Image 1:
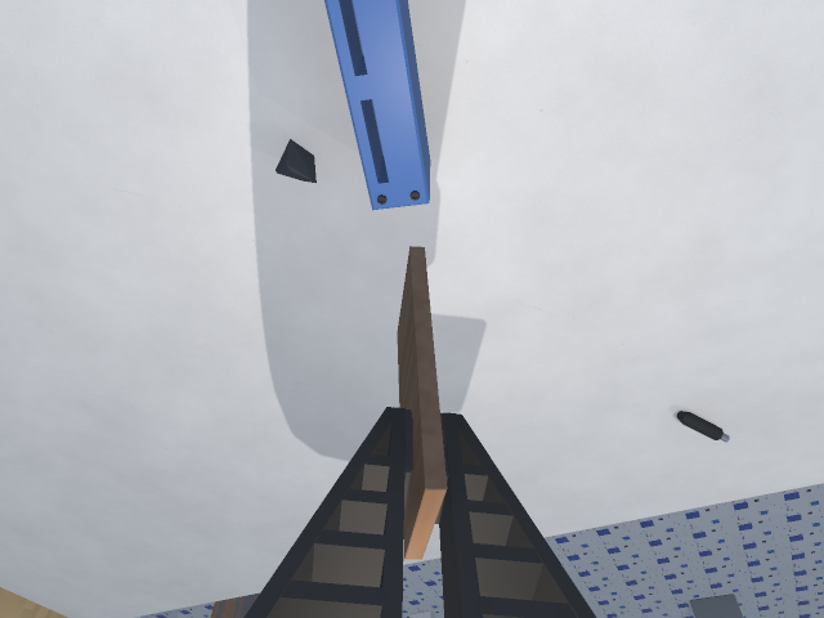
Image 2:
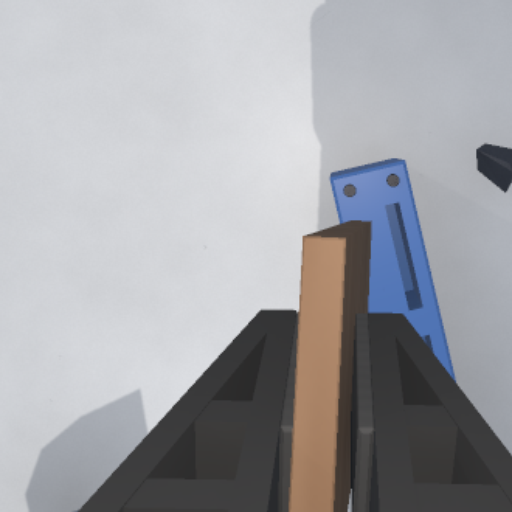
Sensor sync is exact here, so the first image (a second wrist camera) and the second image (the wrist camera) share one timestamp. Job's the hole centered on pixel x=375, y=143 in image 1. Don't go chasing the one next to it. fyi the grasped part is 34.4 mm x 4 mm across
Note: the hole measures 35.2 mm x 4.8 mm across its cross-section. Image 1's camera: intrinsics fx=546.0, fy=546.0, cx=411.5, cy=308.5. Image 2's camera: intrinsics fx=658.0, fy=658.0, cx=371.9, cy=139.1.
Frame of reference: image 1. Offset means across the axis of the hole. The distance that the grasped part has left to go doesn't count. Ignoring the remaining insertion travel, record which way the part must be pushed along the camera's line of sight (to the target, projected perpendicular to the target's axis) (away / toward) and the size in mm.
Toward, 3.1 mm

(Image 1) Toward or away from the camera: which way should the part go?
Toward the camera

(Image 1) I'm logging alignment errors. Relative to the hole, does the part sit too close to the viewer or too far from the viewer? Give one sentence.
It sits too far from the viewer.

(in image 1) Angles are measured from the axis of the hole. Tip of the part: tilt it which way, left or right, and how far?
5.2° to the right

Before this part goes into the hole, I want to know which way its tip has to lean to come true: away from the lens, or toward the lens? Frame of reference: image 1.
Away from the lens

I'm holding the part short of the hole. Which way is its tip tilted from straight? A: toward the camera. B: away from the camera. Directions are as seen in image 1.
A

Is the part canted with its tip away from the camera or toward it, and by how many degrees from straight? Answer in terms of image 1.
Tip toward the camera, 4.8°

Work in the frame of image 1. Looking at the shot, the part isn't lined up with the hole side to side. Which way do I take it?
Left

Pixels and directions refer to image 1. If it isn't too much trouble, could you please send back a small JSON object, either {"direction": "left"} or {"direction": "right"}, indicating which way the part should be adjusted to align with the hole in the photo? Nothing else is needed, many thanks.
{"direction": "left"}

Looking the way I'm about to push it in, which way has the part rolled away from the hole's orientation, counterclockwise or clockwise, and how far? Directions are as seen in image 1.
Clockwise, 15.5°.
